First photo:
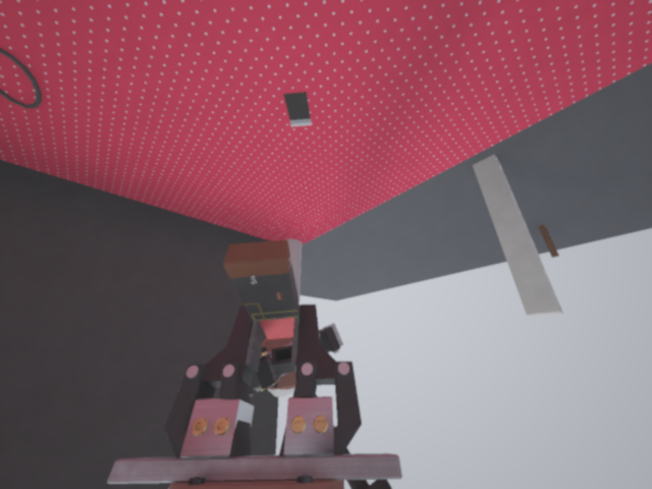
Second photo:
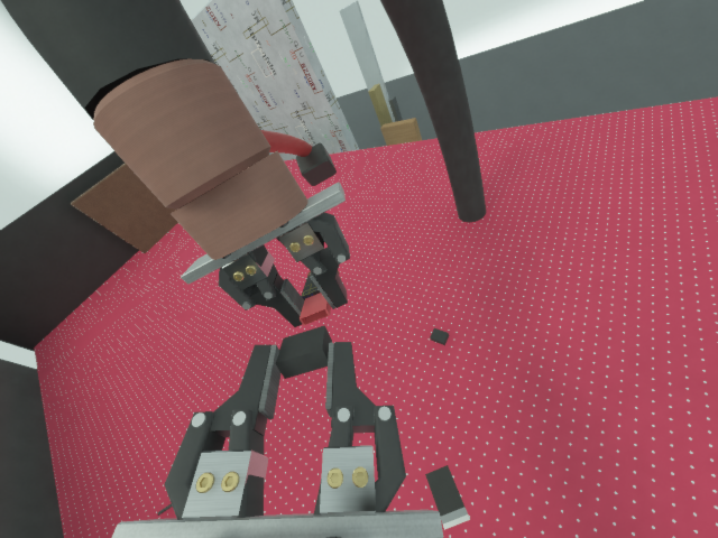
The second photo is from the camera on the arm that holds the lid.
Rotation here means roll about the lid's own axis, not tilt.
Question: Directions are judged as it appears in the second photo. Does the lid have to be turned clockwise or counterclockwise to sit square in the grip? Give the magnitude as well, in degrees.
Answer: 17° clockwise
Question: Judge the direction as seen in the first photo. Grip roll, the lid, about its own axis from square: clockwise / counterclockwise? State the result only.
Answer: clockwise
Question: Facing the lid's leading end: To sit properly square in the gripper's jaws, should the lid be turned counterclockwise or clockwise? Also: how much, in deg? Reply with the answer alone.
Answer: 17° counterclockwise
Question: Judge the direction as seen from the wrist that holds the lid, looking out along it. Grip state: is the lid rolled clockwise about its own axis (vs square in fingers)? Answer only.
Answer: no
